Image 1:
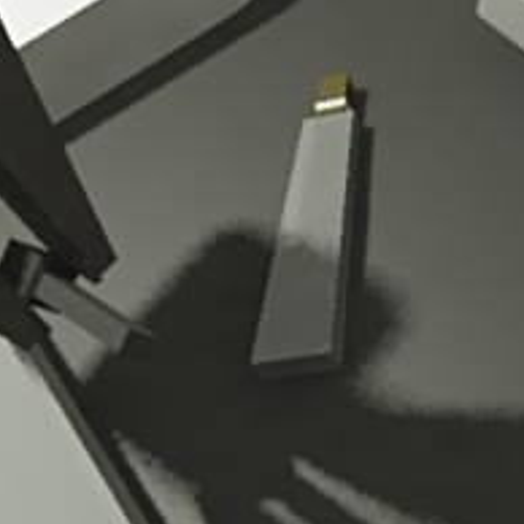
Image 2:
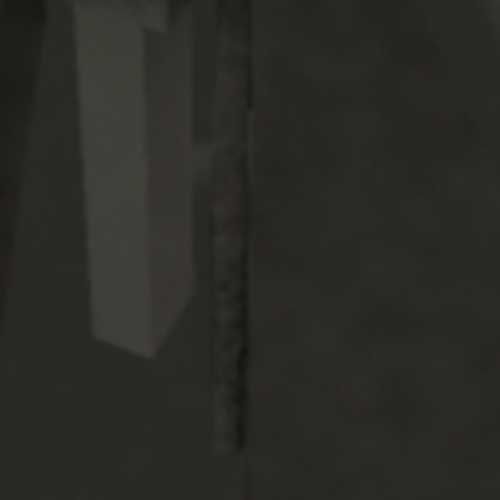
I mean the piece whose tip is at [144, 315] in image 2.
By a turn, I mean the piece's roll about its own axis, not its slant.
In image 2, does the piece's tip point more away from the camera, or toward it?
away
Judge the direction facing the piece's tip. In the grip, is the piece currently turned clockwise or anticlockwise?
anticlockwise
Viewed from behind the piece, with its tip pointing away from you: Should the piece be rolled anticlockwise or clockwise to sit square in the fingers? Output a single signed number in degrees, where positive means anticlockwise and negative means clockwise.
24
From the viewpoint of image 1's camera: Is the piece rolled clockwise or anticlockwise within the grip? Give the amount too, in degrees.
anticlockwise, 24 degrees
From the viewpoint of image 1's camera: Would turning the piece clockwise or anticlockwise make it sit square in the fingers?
clockwise
